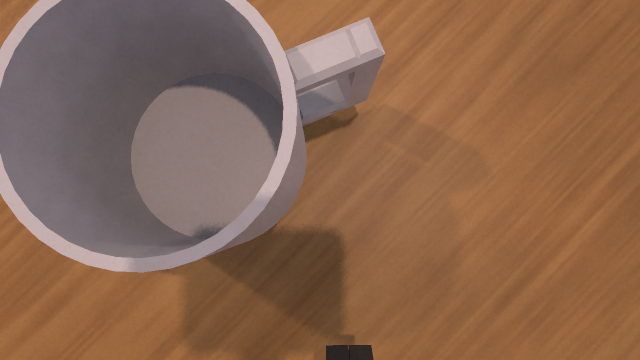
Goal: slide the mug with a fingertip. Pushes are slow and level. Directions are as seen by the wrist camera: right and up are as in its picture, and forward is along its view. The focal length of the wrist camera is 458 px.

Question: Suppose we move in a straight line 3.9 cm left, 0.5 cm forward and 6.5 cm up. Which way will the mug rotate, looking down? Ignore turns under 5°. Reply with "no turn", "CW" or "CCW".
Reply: no turn

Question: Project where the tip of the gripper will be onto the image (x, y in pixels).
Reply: [241, 177]

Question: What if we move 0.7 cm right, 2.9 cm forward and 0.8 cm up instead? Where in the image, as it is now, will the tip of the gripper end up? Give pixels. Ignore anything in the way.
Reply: [359, 313]

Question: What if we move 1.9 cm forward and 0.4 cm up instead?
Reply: [345, 329]
